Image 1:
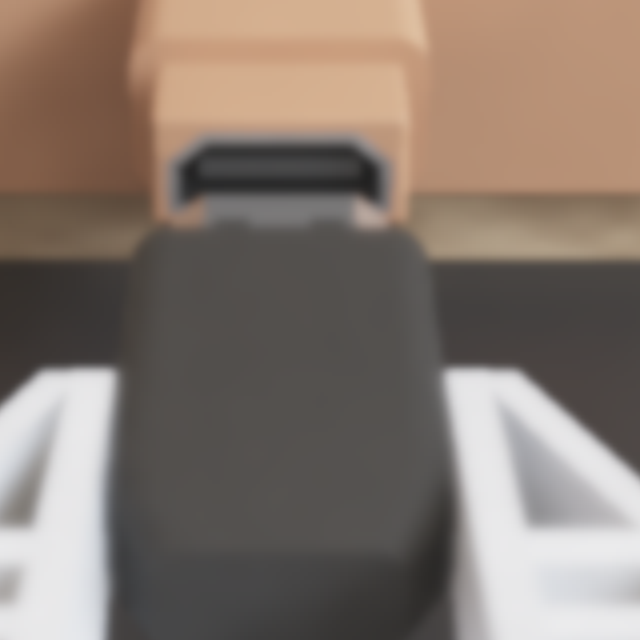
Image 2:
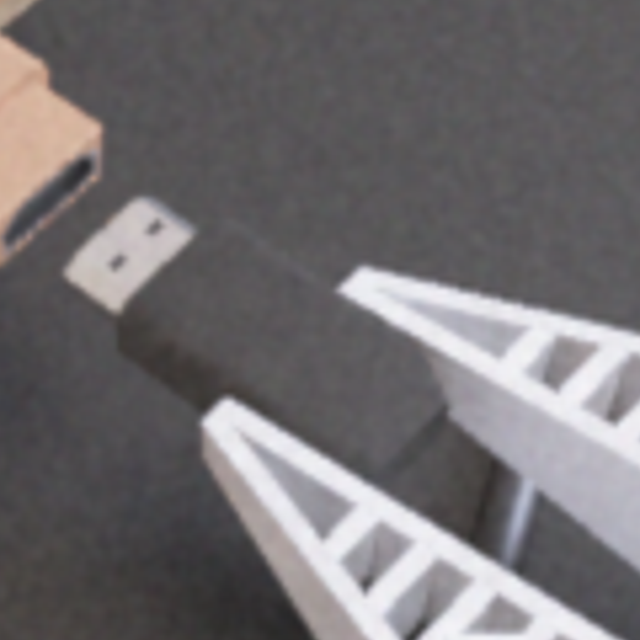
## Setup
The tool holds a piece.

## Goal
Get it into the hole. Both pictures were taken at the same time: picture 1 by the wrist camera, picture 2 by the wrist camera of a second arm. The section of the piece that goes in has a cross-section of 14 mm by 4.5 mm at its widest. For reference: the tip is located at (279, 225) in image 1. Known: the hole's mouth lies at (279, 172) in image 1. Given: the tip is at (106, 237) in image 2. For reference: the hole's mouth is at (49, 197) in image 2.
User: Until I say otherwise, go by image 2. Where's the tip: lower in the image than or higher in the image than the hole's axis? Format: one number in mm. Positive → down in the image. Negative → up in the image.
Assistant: 0
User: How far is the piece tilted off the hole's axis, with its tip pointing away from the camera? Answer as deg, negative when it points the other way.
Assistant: -0.5
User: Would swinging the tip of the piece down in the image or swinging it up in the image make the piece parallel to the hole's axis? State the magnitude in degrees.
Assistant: down, 0.3°
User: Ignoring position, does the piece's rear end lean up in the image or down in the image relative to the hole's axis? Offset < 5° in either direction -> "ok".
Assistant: ok
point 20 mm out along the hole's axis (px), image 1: (279, 308)
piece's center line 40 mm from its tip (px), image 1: (280, 587)
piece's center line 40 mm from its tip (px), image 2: (398, 443)
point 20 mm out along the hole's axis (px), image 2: (188, 294)
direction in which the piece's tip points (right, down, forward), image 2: [-0.75, -0.57, 0.33]
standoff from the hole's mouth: 8 mm
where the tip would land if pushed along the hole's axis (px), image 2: (49, 197)
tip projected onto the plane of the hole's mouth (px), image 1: (279, 173)
